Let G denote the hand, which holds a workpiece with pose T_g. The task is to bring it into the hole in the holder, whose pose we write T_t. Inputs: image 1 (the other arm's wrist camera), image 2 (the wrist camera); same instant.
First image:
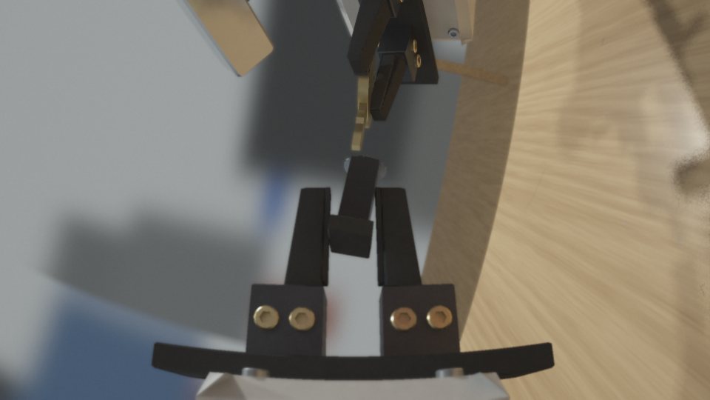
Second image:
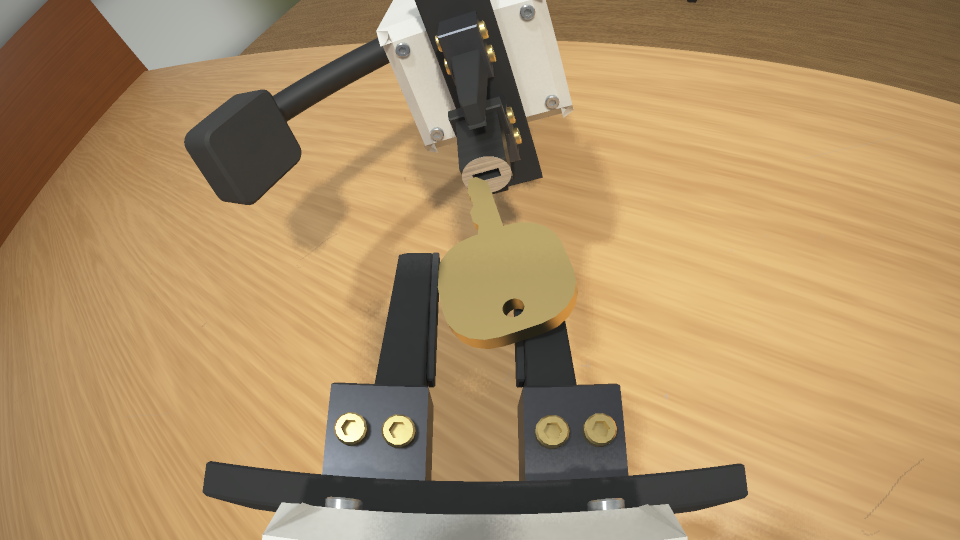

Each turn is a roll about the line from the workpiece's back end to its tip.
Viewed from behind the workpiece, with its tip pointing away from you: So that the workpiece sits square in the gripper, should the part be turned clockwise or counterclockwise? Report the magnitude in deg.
Clockwise, 15°

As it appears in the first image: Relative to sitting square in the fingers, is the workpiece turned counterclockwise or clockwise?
Clockwise

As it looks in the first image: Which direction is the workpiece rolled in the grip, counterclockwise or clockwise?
Clockwise

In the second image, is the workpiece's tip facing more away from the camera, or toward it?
Away

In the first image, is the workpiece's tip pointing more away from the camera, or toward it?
Toward
